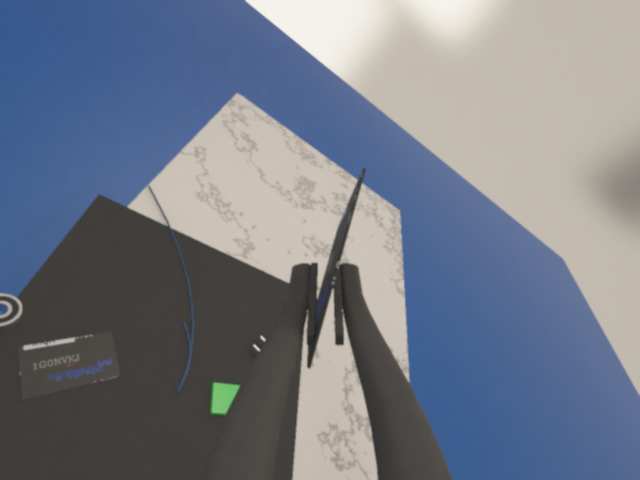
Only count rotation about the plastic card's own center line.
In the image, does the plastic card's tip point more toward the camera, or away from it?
away
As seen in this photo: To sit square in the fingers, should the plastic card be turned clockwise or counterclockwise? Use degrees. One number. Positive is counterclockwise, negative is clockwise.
15.9
